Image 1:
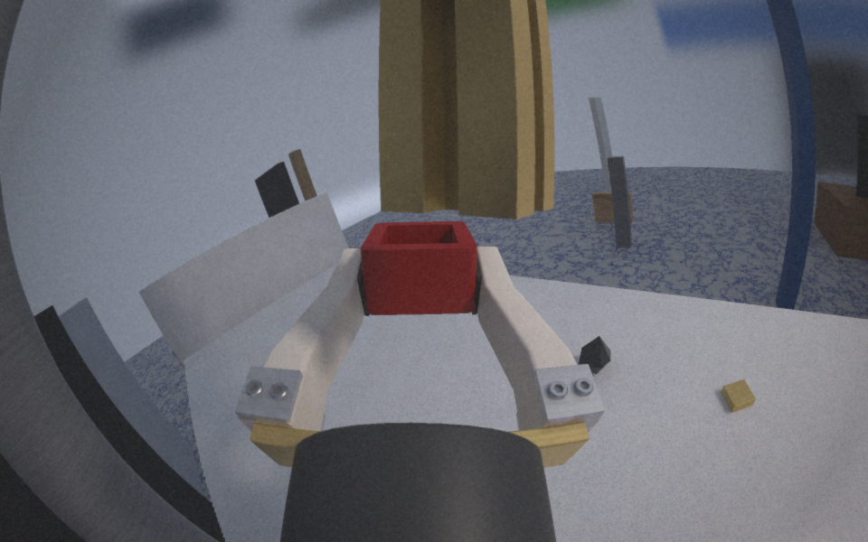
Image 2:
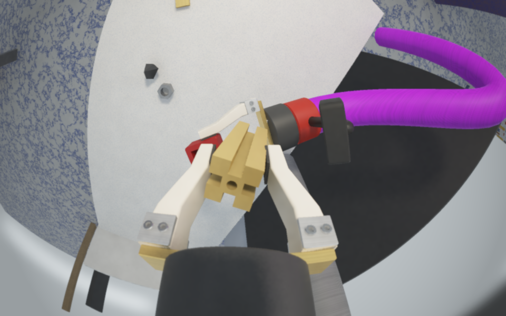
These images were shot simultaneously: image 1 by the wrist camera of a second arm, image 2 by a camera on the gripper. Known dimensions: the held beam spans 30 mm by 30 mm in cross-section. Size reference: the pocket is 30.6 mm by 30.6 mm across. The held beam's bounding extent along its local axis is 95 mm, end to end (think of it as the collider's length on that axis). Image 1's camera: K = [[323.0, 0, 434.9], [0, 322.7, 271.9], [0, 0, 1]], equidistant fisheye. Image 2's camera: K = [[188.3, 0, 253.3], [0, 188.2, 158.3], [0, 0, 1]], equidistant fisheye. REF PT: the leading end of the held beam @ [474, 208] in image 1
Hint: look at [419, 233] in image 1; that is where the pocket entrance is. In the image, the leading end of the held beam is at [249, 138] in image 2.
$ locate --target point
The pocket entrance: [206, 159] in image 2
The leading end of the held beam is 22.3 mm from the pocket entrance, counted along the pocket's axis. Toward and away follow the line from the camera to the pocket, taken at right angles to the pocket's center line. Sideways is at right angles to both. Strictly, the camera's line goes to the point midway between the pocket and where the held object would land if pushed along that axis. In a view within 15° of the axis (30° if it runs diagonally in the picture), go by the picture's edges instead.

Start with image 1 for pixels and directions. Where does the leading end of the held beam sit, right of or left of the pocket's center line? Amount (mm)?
Right, 17 mm

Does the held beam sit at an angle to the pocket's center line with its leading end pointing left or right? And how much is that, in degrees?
0°

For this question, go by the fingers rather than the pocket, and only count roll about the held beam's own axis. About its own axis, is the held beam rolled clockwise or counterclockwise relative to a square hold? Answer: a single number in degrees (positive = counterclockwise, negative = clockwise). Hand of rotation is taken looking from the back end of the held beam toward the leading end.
-15

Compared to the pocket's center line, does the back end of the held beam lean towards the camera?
No

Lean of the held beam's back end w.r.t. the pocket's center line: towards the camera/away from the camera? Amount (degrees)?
Away, 6°

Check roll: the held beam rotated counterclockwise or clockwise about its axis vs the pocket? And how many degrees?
Clockwise, 35°

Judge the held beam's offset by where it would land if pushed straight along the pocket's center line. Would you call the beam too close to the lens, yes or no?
Yes

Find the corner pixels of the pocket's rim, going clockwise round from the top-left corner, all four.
[387, 225], [452, 224], [458, 243], [378, 244]

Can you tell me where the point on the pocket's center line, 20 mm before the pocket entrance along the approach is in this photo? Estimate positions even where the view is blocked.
[418, 186]

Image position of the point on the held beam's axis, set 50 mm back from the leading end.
[470, 7]

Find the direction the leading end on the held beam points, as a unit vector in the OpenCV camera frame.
[0.01, 0.96, 0.28]

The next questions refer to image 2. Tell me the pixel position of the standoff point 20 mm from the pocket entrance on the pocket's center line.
[202, 165]

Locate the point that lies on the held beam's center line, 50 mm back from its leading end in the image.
[242, 156]

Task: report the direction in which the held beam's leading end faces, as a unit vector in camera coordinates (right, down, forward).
[0.09, -0.39, 0.92]

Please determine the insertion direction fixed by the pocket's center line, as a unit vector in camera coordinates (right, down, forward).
[-0.01, -0.36, 0.93]

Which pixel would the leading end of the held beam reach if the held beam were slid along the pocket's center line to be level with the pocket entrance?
[249, 133]

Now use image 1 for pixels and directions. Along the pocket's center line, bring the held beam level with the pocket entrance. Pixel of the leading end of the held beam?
[471, 296]
